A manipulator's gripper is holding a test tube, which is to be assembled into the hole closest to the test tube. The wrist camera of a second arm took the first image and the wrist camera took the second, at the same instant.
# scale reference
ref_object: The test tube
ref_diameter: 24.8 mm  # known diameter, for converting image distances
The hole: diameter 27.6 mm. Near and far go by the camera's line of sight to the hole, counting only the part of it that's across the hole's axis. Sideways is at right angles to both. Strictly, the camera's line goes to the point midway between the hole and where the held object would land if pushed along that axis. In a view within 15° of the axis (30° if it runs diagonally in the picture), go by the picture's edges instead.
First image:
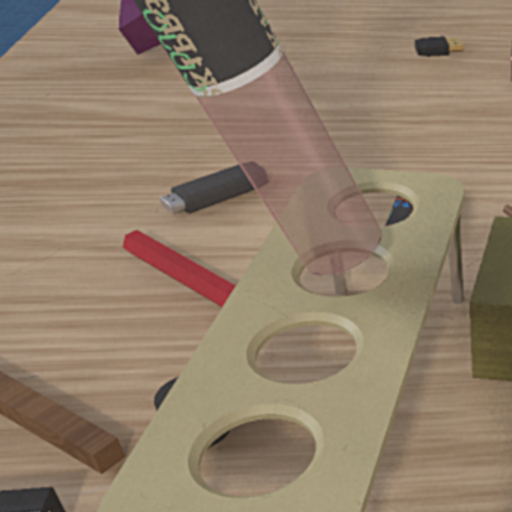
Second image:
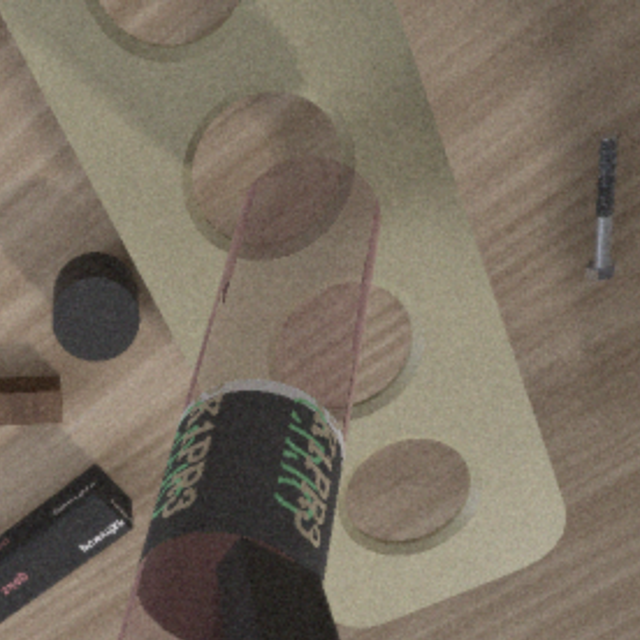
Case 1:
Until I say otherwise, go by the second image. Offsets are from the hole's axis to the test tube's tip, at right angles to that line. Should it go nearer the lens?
Yes
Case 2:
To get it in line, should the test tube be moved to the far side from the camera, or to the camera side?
To the camera side, 6.7 mm.
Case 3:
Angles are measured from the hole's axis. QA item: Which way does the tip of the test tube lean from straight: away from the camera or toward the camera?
The tip leans 6° toward the camera.
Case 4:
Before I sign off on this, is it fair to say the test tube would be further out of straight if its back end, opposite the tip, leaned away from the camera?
Yes
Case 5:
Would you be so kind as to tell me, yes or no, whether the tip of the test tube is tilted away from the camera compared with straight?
No
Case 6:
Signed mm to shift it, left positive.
4.0 mm
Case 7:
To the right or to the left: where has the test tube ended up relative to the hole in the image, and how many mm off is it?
To the right, 4.0 mm
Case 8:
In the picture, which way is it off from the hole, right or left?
right
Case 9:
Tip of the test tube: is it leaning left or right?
Right.
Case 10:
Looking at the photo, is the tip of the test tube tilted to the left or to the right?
To the right.
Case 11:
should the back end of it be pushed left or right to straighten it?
right
